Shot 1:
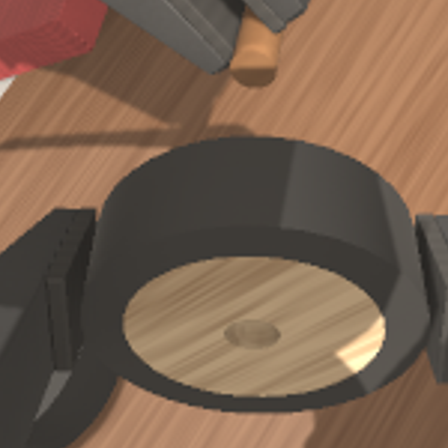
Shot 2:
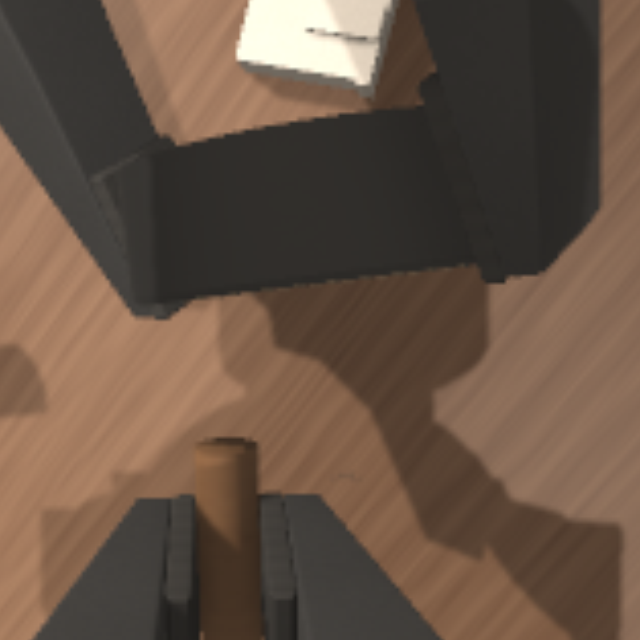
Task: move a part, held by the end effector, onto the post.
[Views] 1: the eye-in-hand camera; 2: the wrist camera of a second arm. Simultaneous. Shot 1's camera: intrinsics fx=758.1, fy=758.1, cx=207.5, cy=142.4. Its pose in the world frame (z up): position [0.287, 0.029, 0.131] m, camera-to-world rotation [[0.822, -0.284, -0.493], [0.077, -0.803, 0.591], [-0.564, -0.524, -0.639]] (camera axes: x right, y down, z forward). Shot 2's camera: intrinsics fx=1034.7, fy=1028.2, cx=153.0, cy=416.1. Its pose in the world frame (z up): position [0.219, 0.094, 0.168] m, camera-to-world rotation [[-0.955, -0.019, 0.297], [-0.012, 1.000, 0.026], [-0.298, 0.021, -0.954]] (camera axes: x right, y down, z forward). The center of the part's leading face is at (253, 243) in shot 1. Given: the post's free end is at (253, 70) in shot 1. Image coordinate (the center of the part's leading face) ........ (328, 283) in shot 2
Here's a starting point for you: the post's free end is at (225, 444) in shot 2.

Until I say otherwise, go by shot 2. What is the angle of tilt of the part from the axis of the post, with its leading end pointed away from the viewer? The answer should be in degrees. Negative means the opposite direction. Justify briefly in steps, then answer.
If it were straight, the part would be seen about 85° from end-on
It's seen about 90° from end-on
Its rear end leans 90 - 85 = 5° away from the viewer, so its leading end points toward the viewer
Final answer: -5

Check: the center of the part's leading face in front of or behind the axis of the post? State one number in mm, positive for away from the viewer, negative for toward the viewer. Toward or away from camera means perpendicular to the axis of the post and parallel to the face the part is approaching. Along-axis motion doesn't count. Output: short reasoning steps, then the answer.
Shot 2: leading end at (328, 283), post at (225, 444)
Shot 1: leading end at (253, 243), post at (253, 70)
Let g be the gap along the axis, d the offset away from shot 2's camera, and s the offset to the right in shot 2
s ≈ 11.2 mm
In shot 2 it looks 17.9 mm out along the axis: 0.97 g + 0.23 d - 0.01 s = 17.9
In shot 1 it looks 5.5 mm across the axis (right is positive): 0.78 d - 0.63 s = 5.5
Solving: g = 14.8 mm, d = 16.1 mm
Final answer: 16.1

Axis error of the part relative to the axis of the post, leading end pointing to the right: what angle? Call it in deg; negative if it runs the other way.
5

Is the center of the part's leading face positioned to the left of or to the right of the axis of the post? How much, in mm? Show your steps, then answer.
Leading end at (328, 283), post at (225, 444)
Gap along the axis ≈ 14.7 mm
Pushed straight on, it lands at (330, 410)
Its miss has a component of 104.6 px to the right
Scale that way ≈ 9.32 px/mm
Offset = 104.6 / 9.32 = 11.2 mm
Final answer: right, 11.2 mm

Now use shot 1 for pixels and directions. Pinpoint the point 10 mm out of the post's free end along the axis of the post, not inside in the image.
(242, 118)

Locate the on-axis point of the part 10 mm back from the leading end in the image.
(252, 303)

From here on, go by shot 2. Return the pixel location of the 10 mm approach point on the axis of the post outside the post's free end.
(222, 347)

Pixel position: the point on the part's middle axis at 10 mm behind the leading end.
(319, 193)

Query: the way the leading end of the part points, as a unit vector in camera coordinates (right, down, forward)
[0.12, 0.99, 0.10]

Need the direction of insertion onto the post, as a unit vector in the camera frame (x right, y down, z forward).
[0.04, 0.98, 0.20]

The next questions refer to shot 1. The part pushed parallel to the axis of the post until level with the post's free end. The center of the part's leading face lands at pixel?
(266, 169)

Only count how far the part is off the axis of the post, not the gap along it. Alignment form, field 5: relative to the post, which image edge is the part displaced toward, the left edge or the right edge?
Right edge
